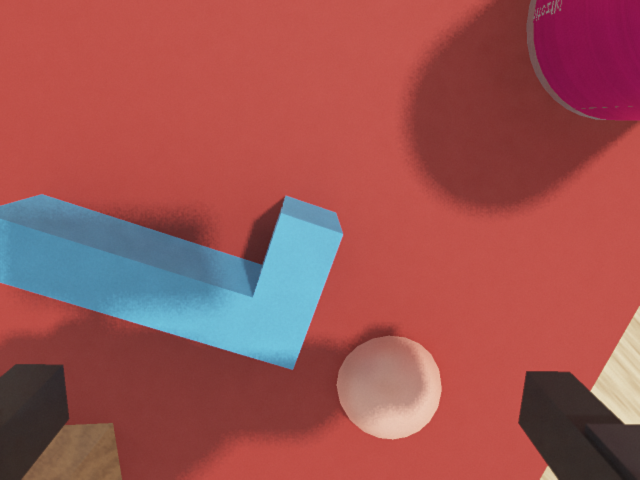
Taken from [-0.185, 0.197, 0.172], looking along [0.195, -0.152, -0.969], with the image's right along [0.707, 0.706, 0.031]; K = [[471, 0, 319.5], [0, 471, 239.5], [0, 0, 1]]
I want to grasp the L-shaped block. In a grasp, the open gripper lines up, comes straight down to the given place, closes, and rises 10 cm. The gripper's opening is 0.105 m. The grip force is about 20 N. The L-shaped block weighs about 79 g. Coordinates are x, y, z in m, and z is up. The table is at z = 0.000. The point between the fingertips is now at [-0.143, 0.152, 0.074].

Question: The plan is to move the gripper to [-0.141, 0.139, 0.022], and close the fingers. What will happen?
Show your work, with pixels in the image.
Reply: Open fingertips: [121, 333] and [427, 338]
Their height above the table: 0.022 m
Way in: clear.
The fingers overlap it by 0.012 m from their tips.
They meet a corner or a slope.
That's too steep for friction to hold.
Answer: It slips out as the fingers close.

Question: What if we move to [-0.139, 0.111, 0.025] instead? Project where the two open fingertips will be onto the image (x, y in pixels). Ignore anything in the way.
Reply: [71, 395] and [374, 398]

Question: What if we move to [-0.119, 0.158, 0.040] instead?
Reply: [197, 363] and [534, 368]
